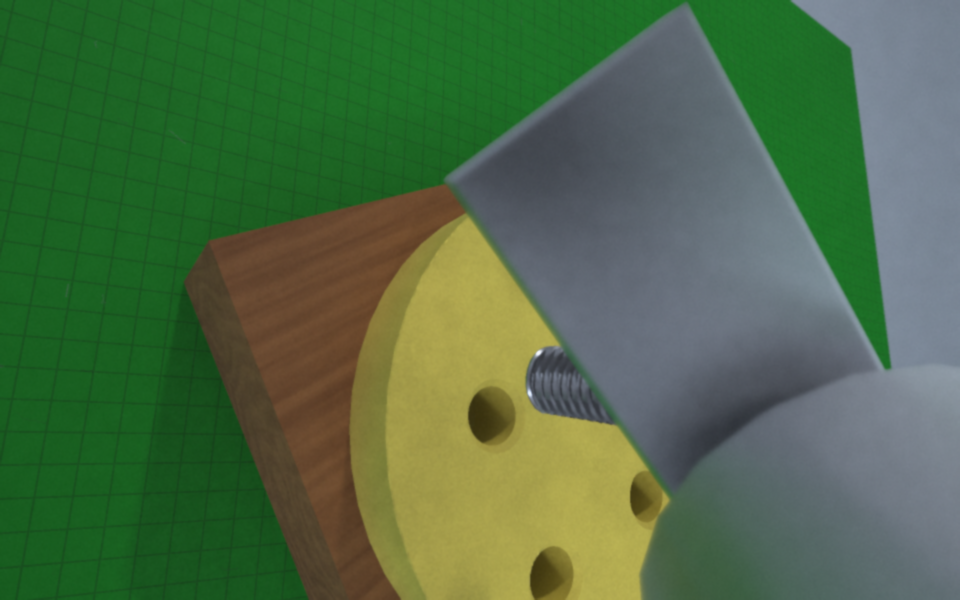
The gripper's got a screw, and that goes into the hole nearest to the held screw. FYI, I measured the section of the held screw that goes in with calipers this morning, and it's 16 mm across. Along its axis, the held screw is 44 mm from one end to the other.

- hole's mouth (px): [496, 415]
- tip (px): [547, 379]
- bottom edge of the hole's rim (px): [497, 445]
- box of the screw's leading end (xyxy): [525, 347, 568, 411]
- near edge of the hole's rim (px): [471, 416]
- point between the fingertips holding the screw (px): [690, 393]
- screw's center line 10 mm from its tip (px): [582, 383]
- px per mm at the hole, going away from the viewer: 2.9
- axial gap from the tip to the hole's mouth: 31.2 mm
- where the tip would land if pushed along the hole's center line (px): [473, 384]
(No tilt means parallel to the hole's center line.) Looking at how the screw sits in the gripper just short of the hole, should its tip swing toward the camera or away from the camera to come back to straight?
Its tip should swing 6° away from the camera.
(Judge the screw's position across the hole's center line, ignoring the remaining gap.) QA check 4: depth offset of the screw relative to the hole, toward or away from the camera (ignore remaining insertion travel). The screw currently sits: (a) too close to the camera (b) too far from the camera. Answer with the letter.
a
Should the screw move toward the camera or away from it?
away
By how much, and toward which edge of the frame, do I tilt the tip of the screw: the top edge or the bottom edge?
7° toward the bottom edge
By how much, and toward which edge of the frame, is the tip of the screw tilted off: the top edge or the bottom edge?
7° toward the top edge
